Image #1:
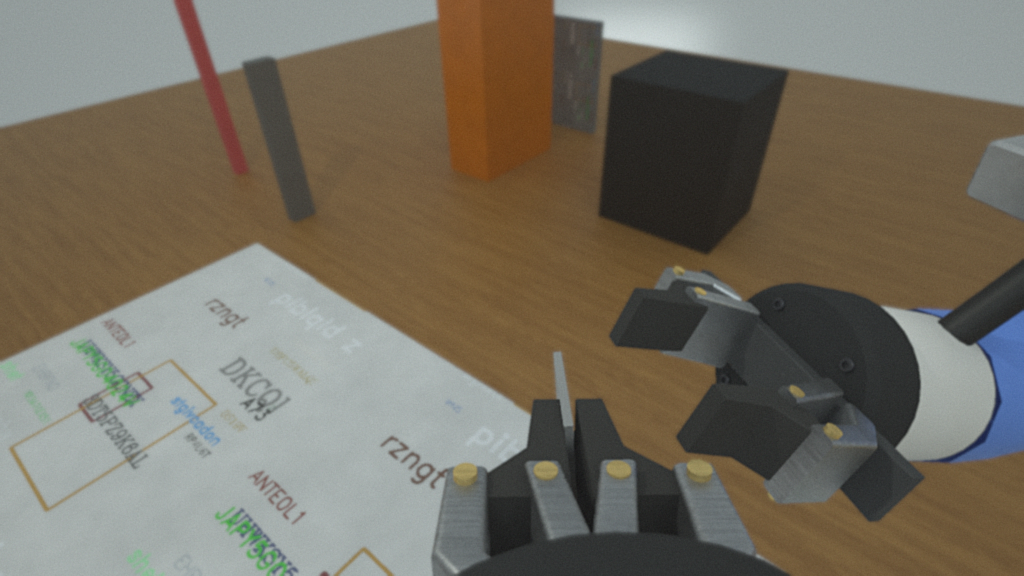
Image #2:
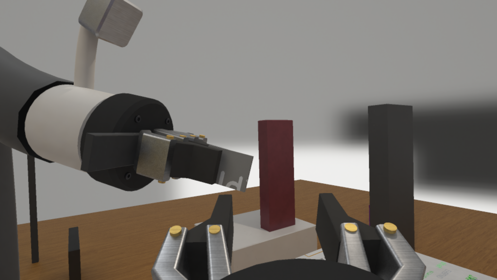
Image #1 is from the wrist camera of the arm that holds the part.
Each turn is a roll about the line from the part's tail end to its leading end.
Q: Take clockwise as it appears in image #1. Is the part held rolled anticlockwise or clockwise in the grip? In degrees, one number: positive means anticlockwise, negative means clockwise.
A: 4
